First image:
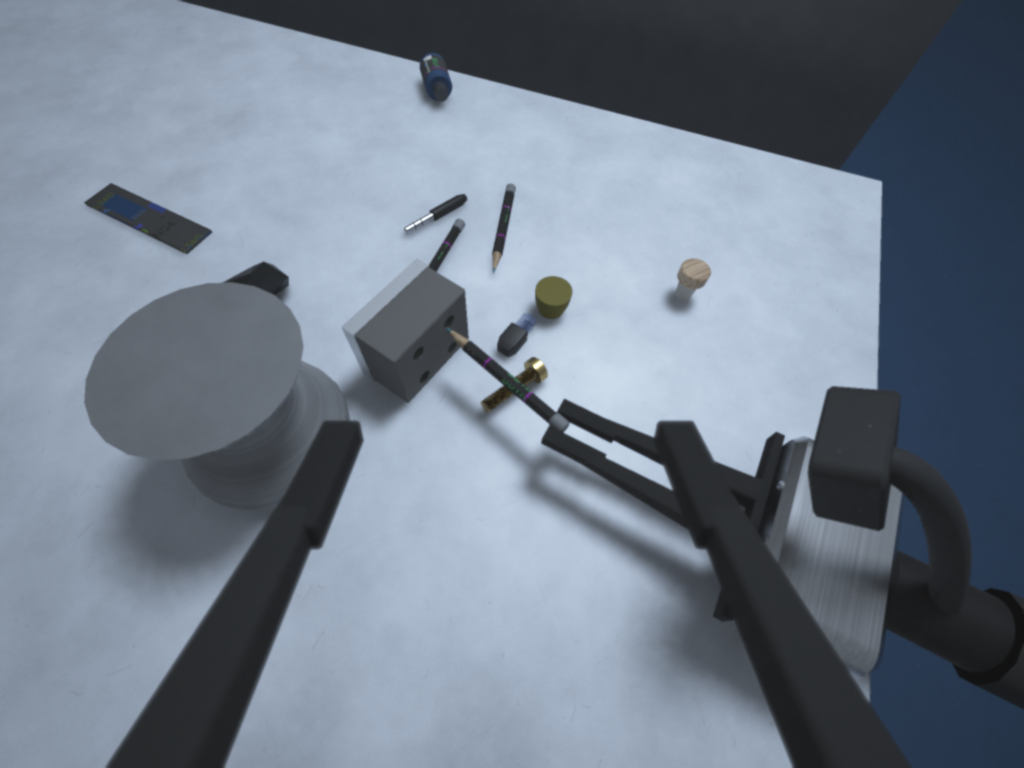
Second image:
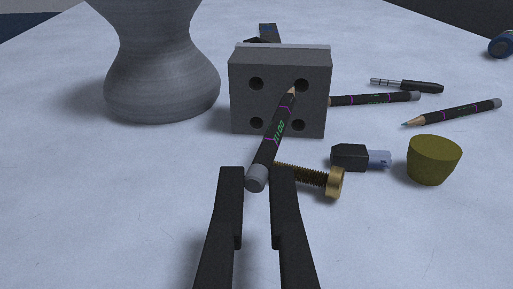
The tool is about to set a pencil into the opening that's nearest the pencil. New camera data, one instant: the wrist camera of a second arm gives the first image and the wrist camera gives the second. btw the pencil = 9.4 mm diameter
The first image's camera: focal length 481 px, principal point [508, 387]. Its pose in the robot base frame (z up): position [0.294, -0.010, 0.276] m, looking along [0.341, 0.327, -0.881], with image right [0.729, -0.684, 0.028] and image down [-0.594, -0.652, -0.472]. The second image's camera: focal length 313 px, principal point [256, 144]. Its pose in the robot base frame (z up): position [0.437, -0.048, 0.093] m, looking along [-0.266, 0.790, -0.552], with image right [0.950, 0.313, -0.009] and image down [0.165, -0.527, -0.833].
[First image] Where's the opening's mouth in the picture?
[449, 322]
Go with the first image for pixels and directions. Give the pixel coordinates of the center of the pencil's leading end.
[446, 328]
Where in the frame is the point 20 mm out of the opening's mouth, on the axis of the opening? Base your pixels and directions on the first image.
[472, 337]
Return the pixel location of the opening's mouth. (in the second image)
[301, 85]
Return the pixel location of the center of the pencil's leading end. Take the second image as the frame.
[293, 86]
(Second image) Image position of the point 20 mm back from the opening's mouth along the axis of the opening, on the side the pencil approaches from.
[300, 98]
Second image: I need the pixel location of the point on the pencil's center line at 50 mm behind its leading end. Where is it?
[279, 121]
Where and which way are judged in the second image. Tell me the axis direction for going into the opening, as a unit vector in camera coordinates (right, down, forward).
[0.12, -0.55, 0.83]
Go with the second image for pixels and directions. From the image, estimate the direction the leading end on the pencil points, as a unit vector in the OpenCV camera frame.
[0.26, -0.54, 0.80]
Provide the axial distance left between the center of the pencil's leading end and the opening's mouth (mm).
1 mm
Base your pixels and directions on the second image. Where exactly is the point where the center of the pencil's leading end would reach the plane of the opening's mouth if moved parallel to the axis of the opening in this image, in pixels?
[294, 85]
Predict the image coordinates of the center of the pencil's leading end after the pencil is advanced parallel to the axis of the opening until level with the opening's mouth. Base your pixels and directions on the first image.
[444, 327]
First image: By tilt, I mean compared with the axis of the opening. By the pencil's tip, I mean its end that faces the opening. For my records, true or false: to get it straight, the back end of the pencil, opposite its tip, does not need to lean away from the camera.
False
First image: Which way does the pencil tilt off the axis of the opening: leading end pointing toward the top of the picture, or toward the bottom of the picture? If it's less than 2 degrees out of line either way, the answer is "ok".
up
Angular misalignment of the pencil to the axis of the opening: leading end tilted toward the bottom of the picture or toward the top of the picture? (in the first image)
up
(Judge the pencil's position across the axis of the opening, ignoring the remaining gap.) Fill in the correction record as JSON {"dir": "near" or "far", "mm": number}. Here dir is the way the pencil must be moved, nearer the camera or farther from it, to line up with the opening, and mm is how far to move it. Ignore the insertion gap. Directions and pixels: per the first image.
{"dir": "far", "mm": 2}
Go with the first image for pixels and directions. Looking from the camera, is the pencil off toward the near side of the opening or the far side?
Near side
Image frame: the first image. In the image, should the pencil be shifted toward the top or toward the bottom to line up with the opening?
Toward the top
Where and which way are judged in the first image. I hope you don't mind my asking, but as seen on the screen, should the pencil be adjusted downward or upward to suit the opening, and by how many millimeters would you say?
Upward, 4 mm
